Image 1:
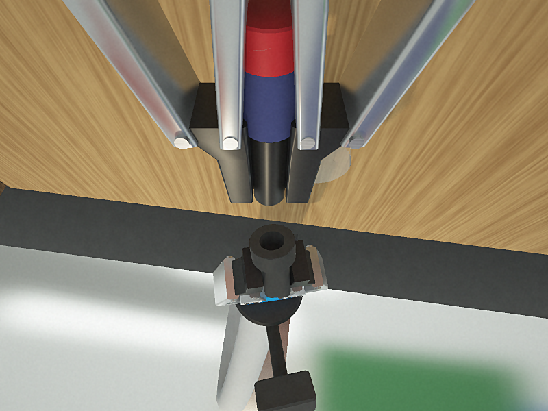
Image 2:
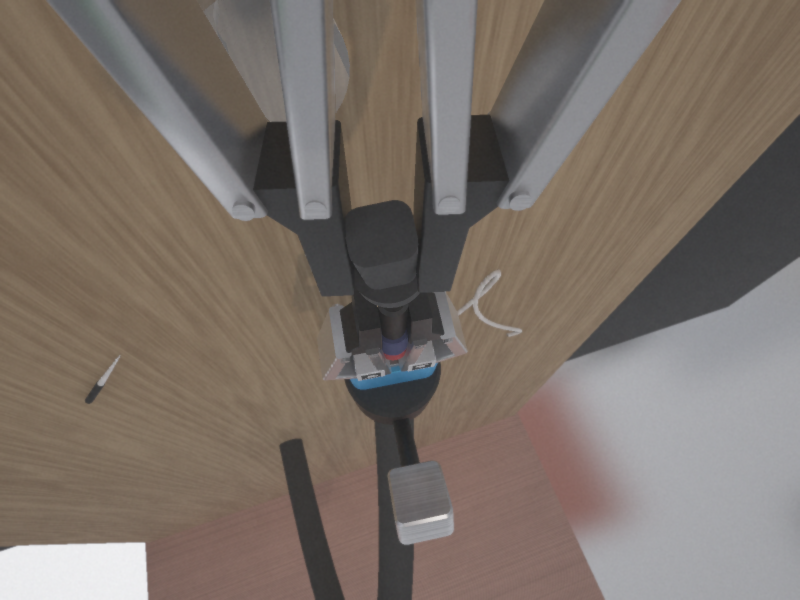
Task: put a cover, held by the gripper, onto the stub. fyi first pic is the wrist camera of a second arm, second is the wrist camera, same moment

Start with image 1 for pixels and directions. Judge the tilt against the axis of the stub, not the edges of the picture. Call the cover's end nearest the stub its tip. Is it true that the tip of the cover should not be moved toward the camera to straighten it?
No

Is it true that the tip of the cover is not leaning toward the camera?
Yes

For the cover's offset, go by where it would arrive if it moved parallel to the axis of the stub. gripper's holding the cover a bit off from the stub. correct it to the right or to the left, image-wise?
to the left

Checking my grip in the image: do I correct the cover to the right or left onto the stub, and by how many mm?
Left, 1 mm

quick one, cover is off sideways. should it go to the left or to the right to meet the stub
to the left

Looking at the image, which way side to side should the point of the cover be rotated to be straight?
Right

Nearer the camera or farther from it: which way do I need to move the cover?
Farther from it.
